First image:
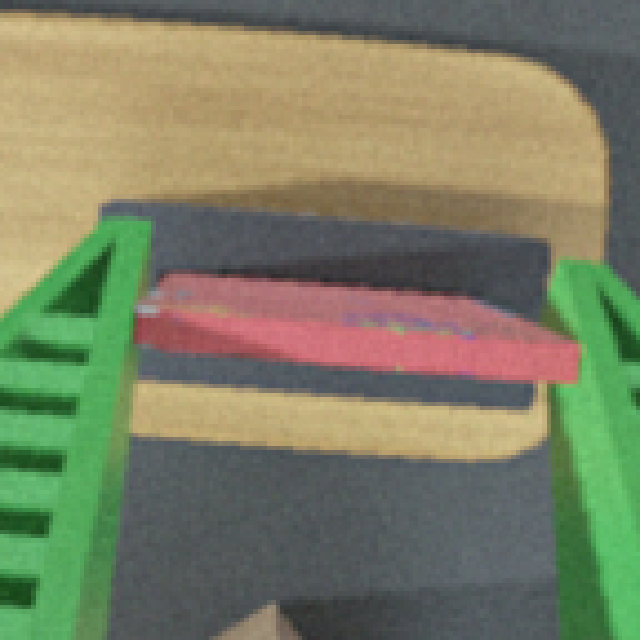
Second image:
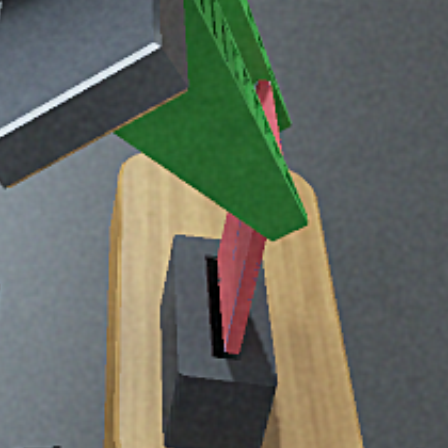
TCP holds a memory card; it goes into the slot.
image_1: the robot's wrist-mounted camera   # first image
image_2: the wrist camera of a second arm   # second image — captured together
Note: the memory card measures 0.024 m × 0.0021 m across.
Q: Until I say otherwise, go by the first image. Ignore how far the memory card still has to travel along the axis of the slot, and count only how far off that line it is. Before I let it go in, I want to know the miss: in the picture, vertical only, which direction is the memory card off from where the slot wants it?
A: Up
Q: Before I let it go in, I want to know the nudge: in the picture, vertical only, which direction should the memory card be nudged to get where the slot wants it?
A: Down
